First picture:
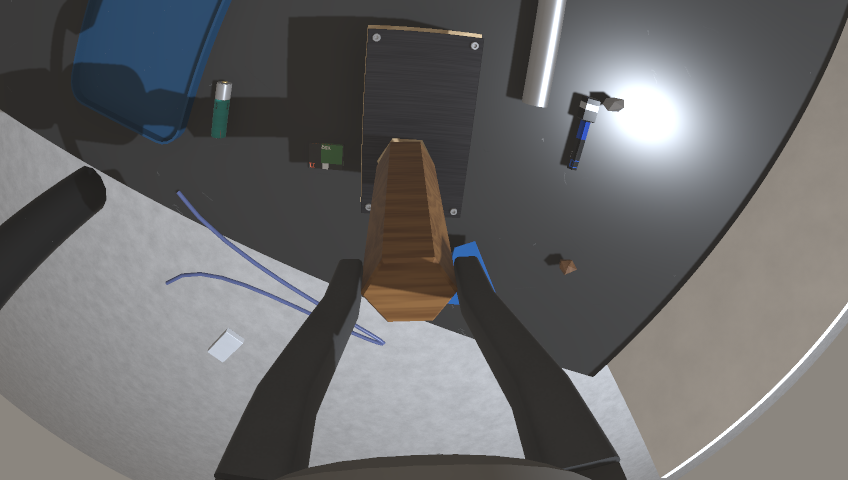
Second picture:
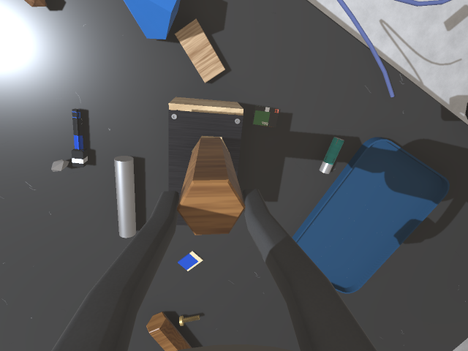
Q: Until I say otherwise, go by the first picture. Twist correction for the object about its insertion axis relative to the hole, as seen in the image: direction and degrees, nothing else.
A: clockwise 4°
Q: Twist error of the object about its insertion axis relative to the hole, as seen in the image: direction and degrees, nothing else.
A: counterclockwise 4°
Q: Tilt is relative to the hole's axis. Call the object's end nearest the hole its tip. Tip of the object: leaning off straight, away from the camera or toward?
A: Toward
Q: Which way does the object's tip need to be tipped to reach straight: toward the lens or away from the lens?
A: Away from the lens, by 4°.
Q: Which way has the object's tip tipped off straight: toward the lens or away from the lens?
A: Toward the lens, by 4°.
